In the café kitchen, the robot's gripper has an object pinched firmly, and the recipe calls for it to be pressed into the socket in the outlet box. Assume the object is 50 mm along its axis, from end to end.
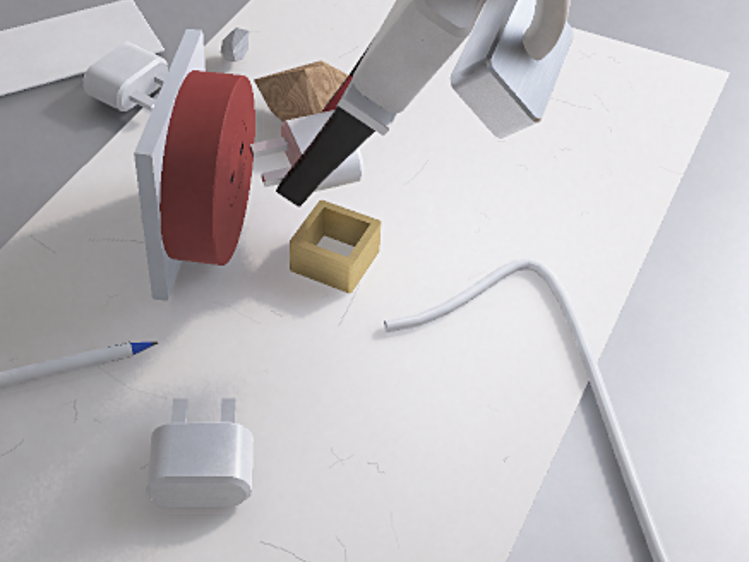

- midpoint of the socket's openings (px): (237, 163)
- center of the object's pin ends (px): (256, 165)
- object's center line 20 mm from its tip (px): (295, 157)
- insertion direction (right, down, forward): [-0.98, -0.11, 0.14]
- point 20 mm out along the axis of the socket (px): (276, 167)
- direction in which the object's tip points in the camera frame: [-0.96, 0.22, -0.20]
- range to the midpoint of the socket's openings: 61.9 cm
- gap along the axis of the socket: 10.2 mm
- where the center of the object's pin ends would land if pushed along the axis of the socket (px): (237, 163)
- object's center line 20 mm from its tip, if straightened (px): (296, 170)
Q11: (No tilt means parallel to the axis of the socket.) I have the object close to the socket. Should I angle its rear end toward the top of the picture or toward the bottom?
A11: Bottom
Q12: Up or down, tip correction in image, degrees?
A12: Up 19°
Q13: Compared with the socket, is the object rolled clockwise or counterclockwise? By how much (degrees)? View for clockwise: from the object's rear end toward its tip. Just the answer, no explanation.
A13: counterclockwise, 3°
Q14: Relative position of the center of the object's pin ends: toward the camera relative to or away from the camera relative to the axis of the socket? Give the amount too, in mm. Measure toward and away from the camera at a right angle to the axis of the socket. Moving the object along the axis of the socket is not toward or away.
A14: Unclear from this view: somewhere between 15.0 mm toward and 5.0 mm away. I'd look again from closer, or from another side.
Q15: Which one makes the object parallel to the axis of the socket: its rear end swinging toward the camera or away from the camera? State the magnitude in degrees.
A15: toward, 20°
